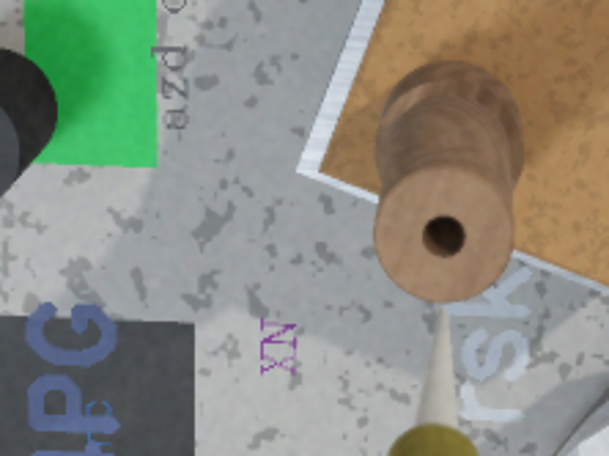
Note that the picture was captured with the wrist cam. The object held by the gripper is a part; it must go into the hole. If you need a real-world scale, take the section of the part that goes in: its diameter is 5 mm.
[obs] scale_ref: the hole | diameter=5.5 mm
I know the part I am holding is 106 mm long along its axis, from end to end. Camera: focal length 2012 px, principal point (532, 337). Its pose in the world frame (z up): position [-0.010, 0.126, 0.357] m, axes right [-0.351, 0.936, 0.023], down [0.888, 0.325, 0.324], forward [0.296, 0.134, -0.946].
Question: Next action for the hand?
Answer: Shift the part 0.5 mm away from the viewer. Then slide it straight in.
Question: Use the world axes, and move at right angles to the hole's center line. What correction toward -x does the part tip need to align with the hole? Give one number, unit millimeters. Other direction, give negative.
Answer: -0.6
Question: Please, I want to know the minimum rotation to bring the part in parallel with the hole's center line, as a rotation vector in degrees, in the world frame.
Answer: [0, 0, 0]
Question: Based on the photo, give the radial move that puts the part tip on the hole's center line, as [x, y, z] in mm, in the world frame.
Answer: [0.6, -0.3, 0.0]
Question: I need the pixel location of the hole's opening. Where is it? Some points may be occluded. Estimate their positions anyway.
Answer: (444, 236)
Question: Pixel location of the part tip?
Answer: (443, 312)
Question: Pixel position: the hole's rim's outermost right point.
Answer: (465, 238)
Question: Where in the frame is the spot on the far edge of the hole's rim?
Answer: (442, 257)
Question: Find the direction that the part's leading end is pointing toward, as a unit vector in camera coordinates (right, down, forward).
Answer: [-0.02, -0.33, 0.94]
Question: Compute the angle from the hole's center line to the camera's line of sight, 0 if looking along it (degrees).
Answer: 16°
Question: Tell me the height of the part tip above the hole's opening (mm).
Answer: 31.8 mm
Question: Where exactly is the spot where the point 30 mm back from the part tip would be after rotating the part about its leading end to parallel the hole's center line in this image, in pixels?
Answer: (437, 410)
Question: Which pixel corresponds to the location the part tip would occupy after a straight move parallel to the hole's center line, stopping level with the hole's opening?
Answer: (447, 232)
